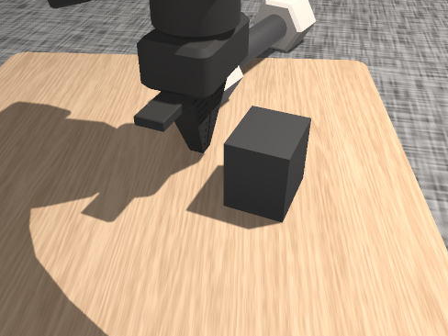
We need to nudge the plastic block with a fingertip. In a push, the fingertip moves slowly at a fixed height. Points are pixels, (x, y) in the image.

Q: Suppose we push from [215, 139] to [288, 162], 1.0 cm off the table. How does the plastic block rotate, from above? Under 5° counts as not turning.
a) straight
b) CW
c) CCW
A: b

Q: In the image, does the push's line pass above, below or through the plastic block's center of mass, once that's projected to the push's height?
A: Above it

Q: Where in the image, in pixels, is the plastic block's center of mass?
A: [266, 162]

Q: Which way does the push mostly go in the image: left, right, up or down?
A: right
